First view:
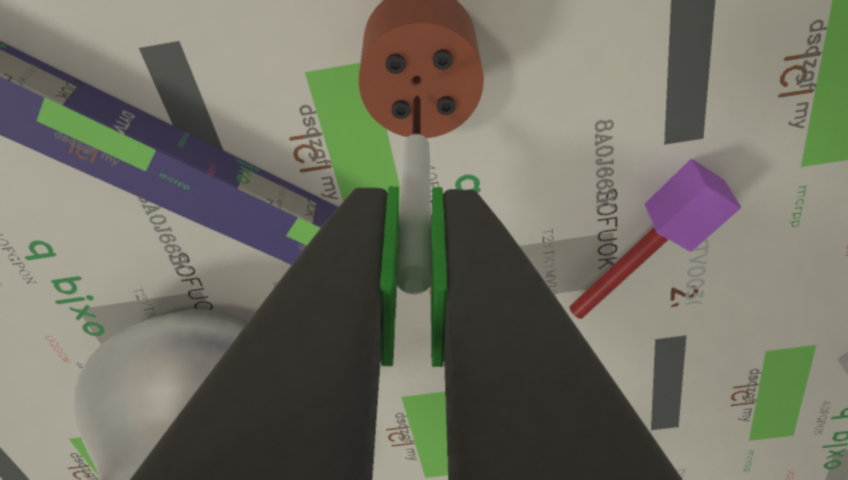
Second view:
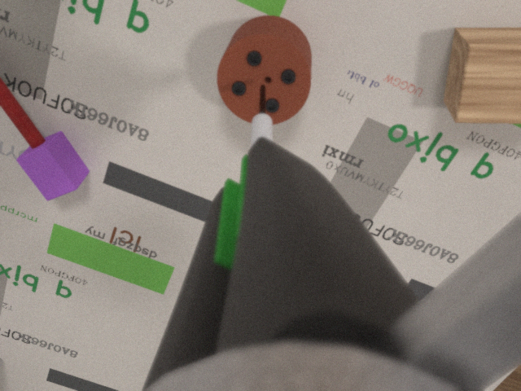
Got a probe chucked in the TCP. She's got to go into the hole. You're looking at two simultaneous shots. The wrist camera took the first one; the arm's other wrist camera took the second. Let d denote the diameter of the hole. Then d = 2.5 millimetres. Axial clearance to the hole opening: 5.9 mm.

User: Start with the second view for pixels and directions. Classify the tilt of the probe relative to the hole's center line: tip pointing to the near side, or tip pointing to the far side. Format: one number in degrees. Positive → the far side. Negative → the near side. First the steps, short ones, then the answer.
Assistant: Tip at (262, 84)
30 mm back along its center line: (262, 122)
If it were straight, that would be at (254, 119)
The difference has a component of 1.0 px to the far side
At about 3.04 px/mm, that's 1.0 / 3.04 = 0.3 mm
Its back end leans asin(0.3 / 30) = 1° that way, so its tip points to the near side
Answer: -1

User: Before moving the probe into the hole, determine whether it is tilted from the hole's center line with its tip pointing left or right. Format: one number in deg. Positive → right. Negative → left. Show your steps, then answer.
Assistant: Tip at (262, 84)
30 mm back along its center line: (262, 122)
If it were straight, that would be at (254, 119)
The difference has a component of 8.3 px right
At about 3.31 px/mm, that's 8.3 / 3.31 = 2.5 mm
Its back end leans asin(2.5 / 30) = 5° that way, so its tip points left
Answer: -5

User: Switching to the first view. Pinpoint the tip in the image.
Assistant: (417, 95)

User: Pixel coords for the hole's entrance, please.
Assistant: (416, 80)

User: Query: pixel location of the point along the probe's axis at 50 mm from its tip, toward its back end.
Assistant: (415, 188)

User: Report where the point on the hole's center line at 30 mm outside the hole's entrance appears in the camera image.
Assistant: (418, 136)

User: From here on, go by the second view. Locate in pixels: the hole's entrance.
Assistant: (267, 80)

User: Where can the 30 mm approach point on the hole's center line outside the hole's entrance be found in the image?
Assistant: (259, 114)

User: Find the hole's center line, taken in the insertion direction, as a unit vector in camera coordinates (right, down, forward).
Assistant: [0.08, -0.53, 0.85]

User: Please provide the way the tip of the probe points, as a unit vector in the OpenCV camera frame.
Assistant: [0.00, -0.55, 0.83]

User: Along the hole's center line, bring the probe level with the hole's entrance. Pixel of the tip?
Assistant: (264, 78)

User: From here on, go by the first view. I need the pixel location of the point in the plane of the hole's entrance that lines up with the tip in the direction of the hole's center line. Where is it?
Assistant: (416, 85)
